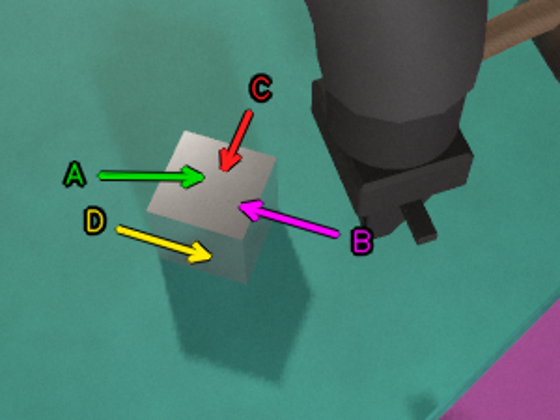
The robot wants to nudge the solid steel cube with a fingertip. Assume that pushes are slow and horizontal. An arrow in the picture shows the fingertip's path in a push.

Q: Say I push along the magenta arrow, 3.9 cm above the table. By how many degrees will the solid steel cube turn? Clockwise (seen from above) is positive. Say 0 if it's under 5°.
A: 0
